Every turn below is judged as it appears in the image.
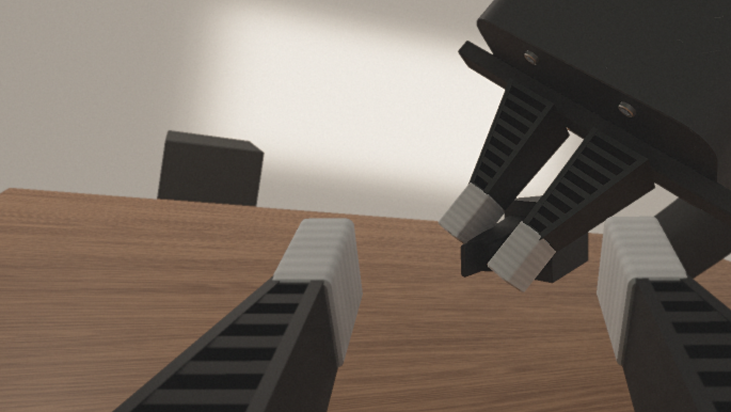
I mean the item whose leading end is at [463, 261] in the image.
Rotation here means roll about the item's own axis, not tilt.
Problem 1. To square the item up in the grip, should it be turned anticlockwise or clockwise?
clockwise
